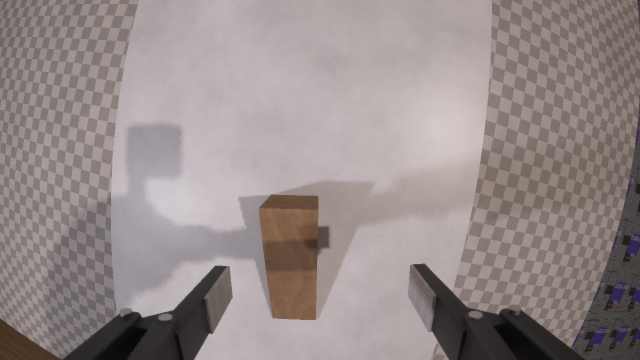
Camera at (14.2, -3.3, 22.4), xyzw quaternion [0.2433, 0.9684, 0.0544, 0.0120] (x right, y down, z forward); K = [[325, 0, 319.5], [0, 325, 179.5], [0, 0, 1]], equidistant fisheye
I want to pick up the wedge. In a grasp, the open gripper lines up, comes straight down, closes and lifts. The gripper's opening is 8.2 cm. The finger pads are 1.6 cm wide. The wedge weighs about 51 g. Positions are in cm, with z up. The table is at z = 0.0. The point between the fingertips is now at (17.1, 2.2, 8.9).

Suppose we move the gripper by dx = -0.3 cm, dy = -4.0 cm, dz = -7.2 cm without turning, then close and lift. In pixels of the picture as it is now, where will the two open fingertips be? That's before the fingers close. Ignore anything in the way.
(232, 183) and (357, 182)

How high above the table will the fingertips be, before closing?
1.7 cm

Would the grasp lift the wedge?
No

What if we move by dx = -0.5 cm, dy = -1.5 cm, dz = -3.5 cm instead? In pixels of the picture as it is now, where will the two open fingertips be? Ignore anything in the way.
(241, 230) and (390, 229)

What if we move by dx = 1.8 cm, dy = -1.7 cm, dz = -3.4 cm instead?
(206, 244) and (351, 245)
